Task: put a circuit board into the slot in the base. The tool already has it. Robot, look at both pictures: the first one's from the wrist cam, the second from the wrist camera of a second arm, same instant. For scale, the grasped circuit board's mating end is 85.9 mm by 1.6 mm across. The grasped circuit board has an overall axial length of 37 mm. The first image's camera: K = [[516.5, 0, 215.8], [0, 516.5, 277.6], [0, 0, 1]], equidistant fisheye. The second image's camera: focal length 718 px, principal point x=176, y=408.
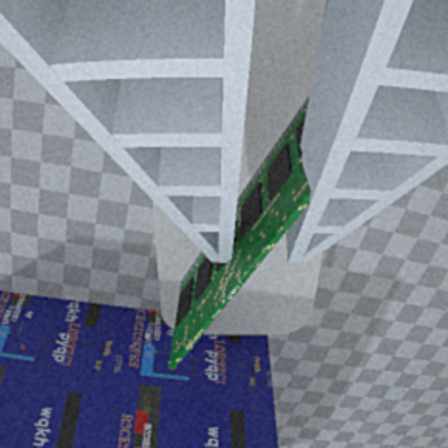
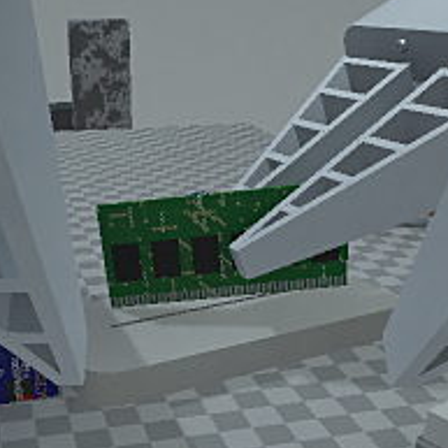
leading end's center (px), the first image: x=243, y=193
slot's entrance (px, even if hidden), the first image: x=230, y=190
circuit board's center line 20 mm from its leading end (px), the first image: x=242, y=237
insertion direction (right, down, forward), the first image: [-0.01, -0.65, 0.76]
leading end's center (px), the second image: x=228, y=296
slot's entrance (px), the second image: x=218, y=304
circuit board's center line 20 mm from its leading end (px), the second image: x=224, y=242
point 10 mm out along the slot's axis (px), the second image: x=219, y=279
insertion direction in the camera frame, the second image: [0.00, 0.86, 0.52]
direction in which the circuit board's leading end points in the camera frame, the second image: [0.10, 0.86, 0.50]
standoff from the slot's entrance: 4.5 mm
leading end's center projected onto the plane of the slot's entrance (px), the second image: x=227, y=307
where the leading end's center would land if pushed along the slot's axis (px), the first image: x=242, y=186
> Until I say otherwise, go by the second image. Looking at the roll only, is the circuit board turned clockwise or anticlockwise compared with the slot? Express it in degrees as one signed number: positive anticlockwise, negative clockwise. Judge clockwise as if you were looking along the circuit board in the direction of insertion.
-27
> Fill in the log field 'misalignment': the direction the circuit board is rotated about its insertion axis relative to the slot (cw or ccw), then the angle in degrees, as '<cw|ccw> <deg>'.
cw 27
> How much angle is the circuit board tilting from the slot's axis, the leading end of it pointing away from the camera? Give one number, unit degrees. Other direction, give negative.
-1
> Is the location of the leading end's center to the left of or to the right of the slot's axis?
right
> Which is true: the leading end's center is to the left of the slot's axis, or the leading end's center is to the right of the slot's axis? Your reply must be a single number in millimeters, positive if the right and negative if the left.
3.3
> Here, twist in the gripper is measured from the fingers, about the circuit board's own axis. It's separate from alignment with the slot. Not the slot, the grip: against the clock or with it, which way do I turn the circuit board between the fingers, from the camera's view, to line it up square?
against
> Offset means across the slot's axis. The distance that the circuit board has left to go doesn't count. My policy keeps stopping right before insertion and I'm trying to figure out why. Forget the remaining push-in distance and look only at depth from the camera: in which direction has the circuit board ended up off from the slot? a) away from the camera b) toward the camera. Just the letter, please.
b
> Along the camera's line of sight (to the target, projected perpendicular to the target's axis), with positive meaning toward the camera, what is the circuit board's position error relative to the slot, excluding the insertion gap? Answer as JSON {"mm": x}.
{"mm": 2.5}
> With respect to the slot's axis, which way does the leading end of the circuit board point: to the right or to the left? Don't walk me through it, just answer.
right
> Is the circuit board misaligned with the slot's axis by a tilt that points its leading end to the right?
yes
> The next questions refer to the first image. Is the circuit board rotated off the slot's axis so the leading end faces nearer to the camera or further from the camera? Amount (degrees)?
nearer, 4°
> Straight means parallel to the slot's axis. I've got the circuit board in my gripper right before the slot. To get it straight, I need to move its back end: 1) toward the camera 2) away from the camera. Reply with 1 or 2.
1
